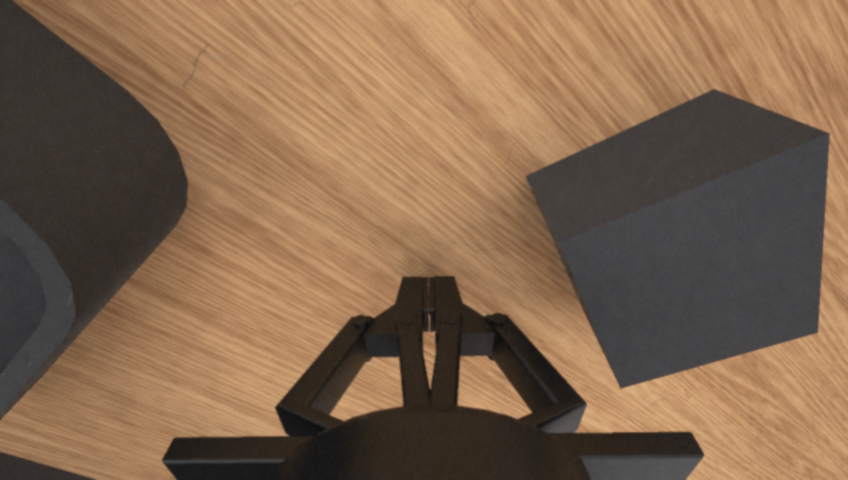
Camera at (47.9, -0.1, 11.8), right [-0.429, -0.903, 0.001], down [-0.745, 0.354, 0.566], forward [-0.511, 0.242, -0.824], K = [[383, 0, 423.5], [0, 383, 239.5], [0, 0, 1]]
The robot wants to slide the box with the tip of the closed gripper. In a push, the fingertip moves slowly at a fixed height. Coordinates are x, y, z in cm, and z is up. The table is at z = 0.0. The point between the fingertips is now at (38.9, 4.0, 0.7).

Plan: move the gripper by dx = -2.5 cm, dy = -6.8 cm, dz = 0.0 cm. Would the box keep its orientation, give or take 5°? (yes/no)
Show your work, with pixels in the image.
The push goes from (428, 287) to (621, 273).
In the image, it goes mostly right.
The center of mass is at (663, 250). Projected to the push's height, it's at (645, 229).
The push's line passes below the center of mass.
Pushing right, below the center of mass, turns it counterclockwise.
Answer: no
